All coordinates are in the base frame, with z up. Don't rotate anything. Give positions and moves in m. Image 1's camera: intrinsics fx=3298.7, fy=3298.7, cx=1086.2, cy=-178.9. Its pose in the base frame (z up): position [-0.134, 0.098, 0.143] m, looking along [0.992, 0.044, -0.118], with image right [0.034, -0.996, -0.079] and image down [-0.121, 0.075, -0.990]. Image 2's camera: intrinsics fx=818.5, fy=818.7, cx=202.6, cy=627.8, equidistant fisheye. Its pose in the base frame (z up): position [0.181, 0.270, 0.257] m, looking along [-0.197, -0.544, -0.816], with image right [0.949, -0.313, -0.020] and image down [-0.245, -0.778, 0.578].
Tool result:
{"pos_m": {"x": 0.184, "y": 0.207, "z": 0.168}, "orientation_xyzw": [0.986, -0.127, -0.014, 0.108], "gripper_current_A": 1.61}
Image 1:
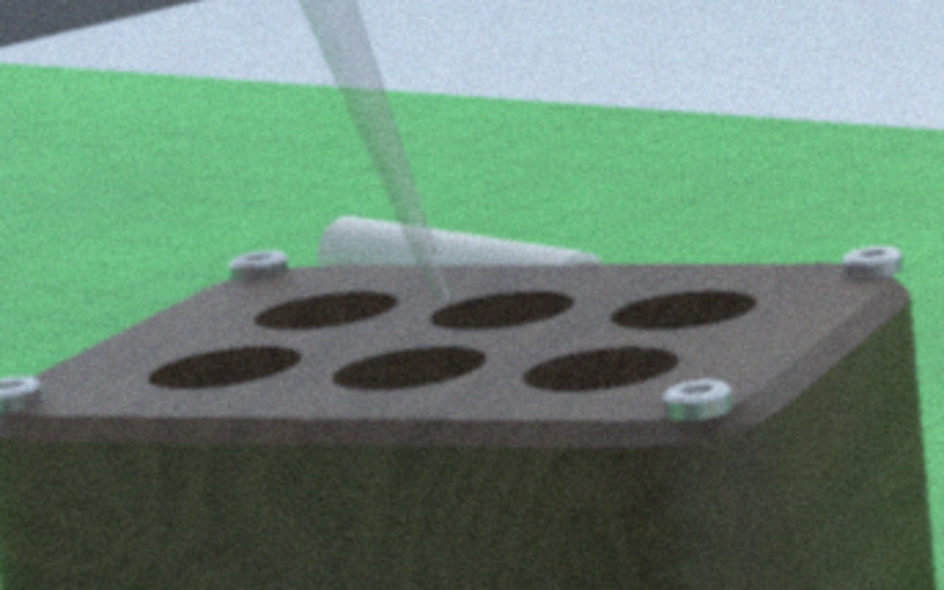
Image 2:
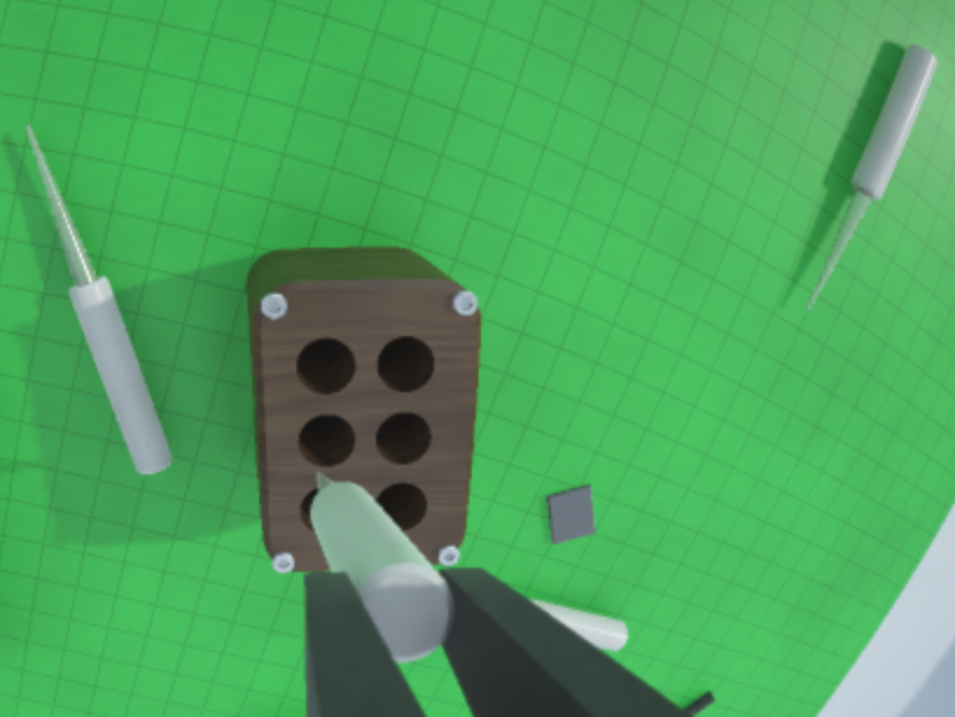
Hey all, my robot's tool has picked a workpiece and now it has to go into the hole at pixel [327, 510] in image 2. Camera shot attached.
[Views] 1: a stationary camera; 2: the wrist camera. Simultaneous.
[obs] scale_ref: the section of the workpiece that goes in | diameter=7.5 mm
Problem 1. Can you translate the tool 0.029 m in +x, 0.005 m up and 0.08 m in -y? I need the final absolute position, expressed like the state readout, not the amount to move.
{"x": 0.213, "y": 0.127, "z": 0.173}

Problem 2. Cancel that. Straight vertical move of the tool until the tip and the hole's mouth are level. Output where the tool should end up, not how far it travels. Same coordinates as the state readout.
{"x": 0.184, "y": 0.207, "z": 0.160}
